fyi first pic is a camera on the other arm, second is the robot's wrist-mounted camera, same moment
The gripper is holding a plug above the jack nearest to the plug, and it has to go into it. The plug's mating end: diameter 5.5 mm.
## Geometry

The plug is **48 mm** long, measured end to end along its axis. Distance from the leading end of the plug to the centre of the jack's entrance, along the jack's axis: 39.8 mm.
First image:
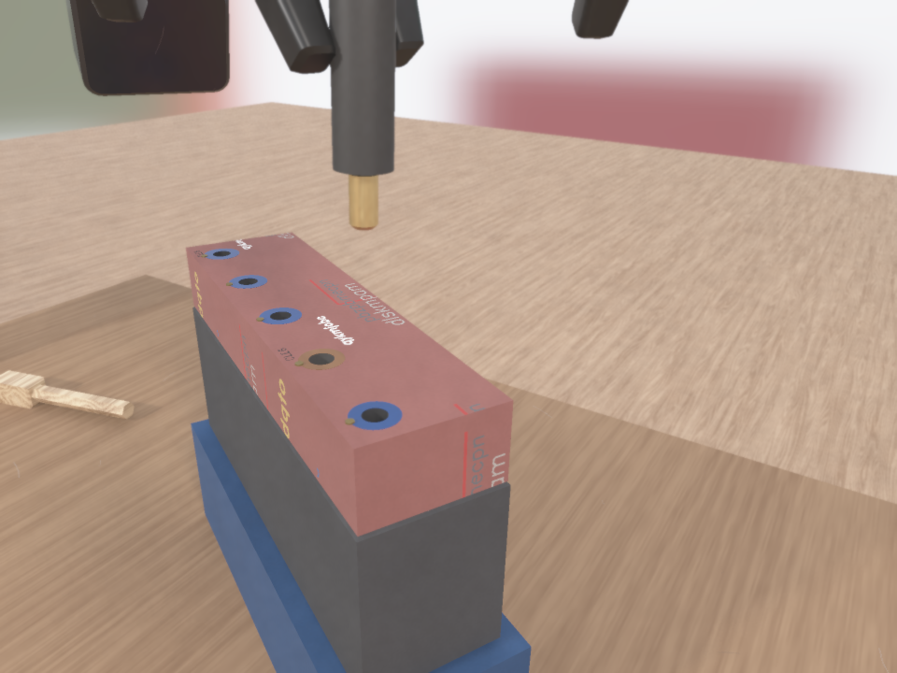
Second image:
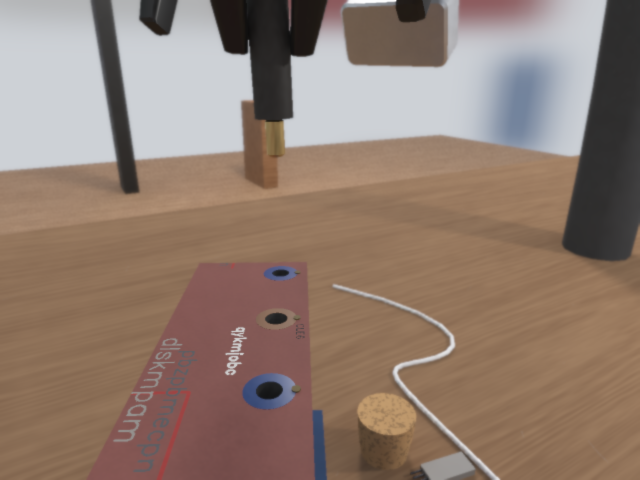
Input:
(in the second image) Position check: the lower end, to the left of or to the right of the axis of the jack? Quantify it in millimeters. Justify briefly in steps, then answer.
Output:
Lower end at (276, 156), jack at (280, 273)
Gap along the axis ≈ 39.8 mm
Pushed straight in, it lands at (280, 276)
Its miss has a component of 0.8 px left
Scale that way ≈ 3.0 px/mm
Offset = 0.8 / 3.0 = 0.3 mm
=> 0.3 mm left

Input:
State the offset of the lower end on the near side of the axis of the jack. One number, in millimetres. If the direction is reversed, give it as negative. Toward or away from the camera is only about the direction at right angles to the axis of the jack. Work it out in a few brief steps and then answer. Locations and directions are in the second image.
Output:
The second image: lower end at (276, 156), jack at (280, 273)
The first image: lower end at (363, 227), jack at (375, 415)
Let g be the gap along the axis, d the offset away from the second image's camera, and s the offset to the right in the second image
s ≈ -0.3 mm
In the second image it looks 34.9 mm out along the axis: 0.91 g + 0.42 d = 34.9
In the first image it looks 35.3 mm out along the axis: 0.85 g - 0.46 d - 0.25 s = 35.3
Solving: g = 39.8 mm, d = -3.1 mm
=> 3.1

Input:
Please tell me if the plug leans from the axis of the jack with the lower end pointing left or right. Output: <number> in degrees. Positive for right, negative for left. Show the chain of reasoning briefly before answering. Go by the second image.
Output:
Lower end at (276, 156)
30 mm back along its center line: (269, 46)
If it were straight, that would be at (272, 46)
The difference has a component of 3.1 px left
At about 3.67 px/mm, that's 3.1 / 3.67 = 0.8 mm
Its top leans asin(0.8 / 30) = 2° that way, so its lower end points right
=> 2

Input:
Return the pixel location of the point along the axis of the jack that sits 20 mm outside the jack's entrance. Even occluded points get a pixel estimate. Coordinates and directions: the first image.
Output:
(372, 328)

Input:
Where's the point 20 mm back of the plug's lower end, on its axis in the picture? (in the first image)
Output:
(363, 117)

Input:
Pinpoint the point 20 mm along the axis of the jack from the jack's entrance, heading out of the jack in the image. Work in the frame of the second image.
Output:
(279, 216)

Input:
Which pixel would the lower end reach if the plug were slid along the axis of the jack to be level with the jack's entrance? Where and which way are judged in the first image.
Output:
(369, 409)

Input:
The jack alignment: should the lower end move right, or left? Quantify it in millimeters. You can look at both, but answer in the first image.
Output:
1.1 mm right

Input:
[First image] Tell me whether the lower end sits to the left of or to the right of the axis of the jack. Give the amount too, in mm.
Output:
1.1 mm left
